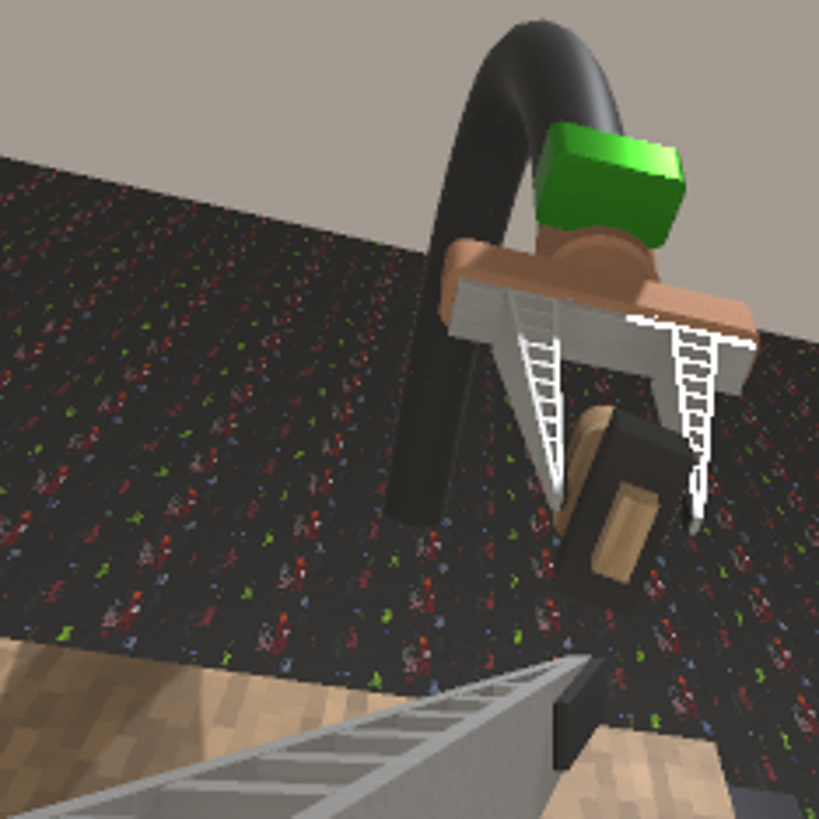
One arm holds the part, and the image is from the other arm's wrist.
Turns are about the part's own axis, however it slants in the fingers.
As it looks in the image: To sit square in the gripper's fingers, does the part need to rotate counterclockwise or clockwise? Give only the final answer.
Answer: counterclockwise
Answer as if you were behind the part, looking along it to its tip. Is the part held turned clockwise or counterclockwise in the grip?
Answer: counterclockwise
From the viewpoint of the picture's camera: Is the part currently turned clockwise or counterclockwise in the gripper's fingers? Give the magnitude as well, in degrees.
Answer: 8° clockwise
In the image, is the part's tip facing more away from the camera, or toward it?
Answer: toward
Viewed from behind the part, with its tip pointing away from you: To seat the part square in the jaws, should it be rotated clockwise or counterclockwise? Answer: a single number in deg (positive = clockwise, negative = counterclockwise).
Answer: +8
